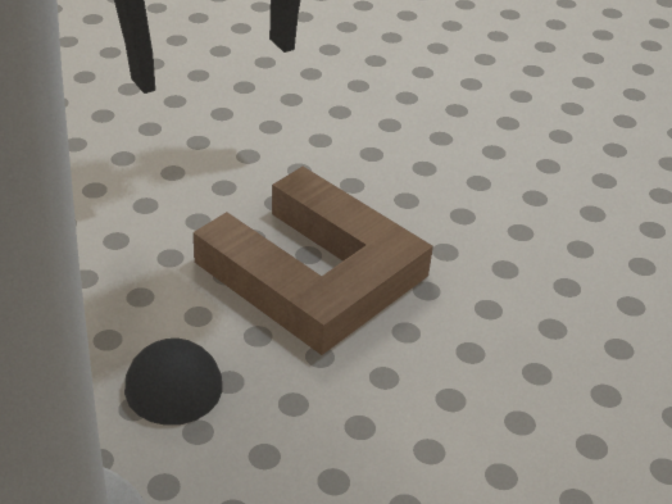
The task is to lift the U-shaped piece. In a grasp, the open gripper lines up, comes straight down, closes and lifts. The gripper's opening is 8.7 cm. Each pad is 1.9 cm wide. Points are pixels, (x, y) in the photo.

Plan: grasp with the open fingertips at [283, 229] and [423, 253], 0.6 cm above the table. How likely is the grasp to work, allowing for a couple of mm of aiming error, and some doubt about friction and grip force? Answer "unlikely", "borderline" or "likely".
borderline
